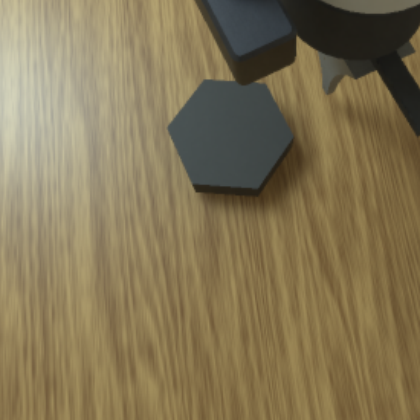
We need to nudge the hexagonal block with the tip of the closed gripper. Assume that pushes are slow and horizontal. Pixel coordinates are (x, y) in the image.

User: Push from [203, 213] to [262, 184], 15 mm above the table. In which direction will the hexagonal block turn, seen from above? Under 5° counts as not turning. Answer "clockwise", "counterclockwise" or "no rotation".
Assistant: counterclockwise

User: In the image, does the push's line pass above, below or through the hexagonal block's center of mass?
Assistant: Below it

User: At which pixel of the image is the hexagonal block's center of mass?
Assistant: [230, 137]

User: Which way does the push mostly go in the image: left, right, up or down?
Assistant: right
